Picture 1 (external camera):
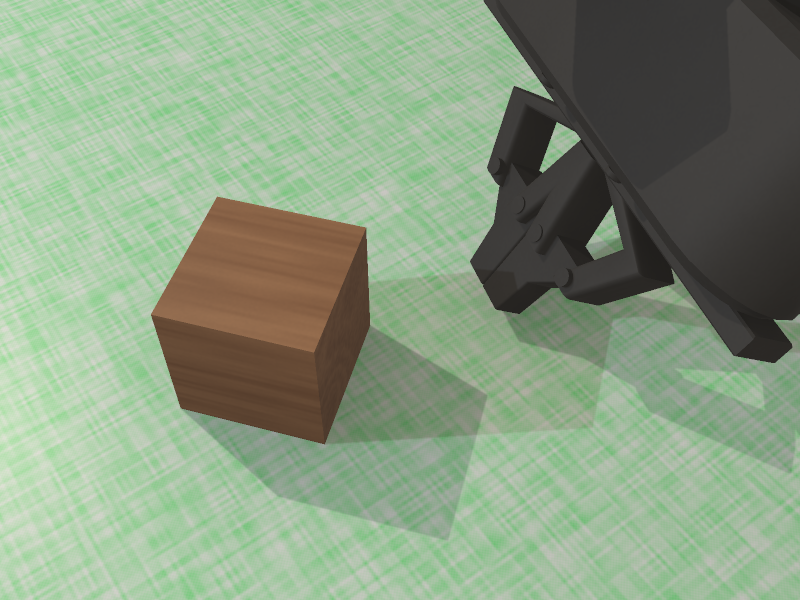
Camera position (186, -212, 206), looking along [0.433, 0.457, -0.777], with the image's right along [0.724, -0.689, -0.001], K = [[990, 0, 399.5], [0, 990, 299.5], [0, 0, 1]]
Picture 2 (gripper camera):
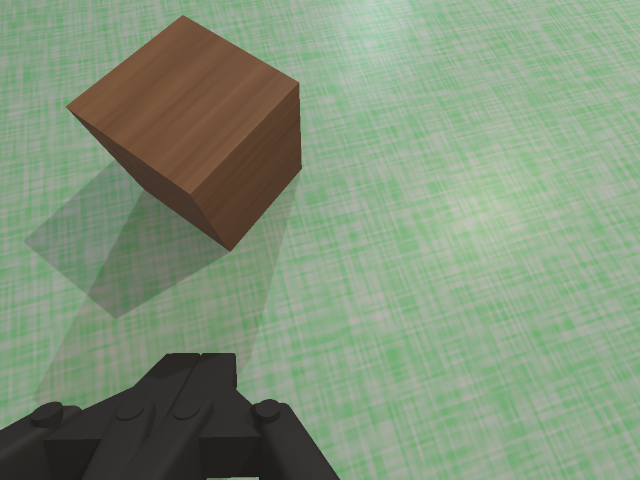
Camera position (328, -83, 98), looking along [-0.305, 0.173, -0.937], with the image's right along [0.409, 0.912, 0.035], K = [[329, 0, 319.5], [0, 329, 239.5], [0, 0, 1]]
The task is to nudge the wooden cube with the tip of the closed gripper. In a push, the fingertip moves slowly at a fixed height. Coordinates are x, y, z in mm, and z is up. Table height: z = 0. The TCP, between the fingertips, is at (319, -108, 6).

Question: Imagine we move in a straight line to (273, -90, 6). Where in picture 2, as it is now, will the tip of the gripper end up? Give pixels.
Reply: (215, 199)

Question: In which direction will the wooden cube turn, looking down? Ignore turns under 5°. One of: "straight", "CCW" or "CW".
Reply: CCW

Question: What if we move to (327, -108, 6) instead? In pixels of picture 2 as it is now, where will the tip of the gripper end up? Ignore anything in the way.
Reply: (211, 401)
